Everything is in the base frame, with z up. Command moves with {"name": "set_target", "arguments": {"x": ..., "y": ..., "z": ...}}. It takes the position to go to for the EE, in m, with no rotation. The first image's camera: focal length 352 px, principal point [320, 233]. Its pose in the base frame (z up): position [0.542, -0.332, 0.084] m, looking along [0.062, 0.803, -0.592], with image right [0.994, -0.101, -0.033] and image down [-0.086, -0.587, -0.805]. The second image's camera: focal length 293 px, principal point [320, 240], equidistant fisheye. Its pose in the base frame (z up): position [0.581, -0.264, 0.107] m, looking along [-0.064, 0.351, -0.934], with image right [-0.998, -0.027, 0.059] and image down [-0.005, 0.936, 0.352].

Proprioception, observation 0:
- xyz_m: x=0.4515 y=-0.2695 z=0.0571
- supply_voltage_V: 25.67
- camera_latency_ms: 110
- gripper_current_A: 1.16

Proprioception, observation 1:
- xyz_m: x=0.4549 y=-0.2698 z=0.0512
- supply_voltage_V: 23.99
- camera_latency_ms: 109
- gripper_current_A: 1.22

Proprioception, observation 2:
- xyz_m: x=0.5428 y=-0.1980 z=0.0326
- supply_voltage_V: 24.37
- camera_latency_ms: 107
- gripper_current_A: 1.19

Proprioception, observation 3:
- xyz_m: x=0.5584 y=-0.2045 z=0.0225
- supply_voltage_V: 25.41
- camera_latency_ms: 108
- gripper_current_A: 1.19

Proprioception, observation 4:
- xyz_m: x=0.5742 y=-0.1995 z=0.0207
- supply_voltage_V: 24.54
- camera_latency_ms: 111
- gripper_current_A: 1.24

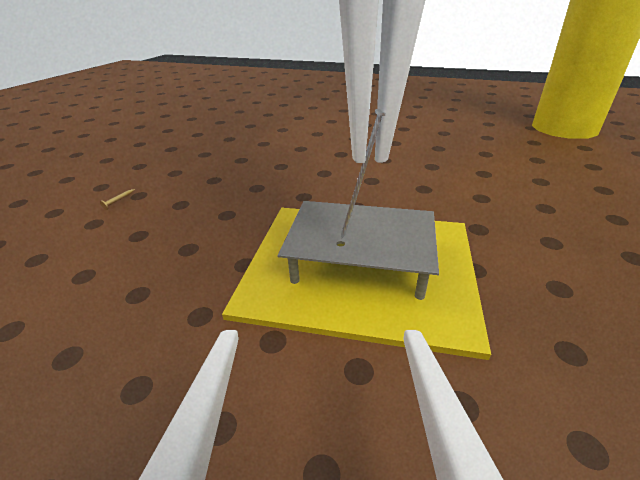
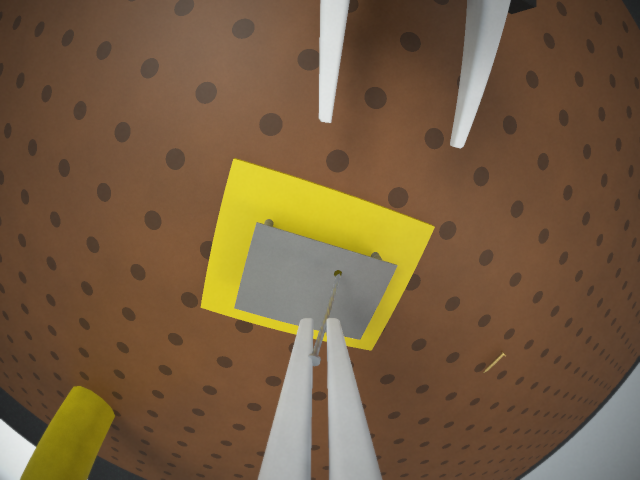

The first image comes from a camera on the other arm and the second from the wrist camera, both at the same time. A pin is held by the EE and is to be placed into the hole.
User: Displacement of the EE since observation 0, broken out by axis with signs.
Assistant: x=0.1227 y=0.0700 z=-0.0364

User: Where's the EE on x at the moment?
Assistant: 0.5742

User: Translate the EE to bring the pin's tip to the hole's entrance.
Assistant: {"name": "set_target", "arguments": {"x": 0.5741, "y": -0.1971, "z": 0.0160}}

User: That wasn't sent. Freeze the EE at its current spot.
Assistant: {"name": "set_target", "arguments": {"x": 0.5742, "y": -0.1995, "z": 0.0207}}
